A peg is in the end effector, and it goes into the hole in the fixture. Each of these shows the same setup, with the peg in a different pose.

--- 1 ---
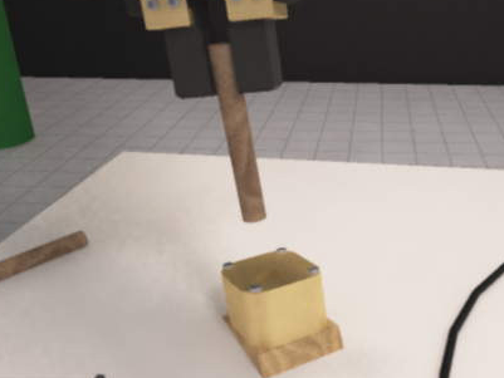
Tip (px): (254, 218)

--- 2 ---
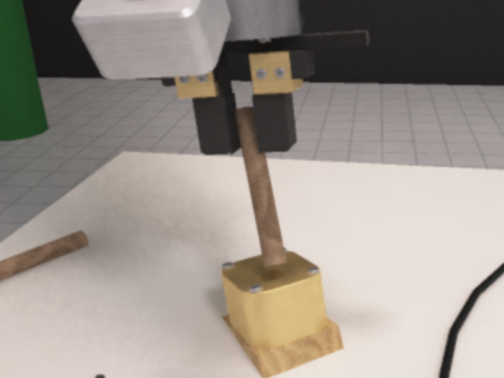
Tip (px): (275, 264)

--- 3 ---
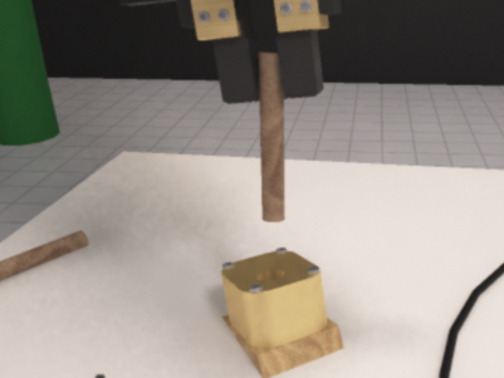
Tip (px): (273, 218)
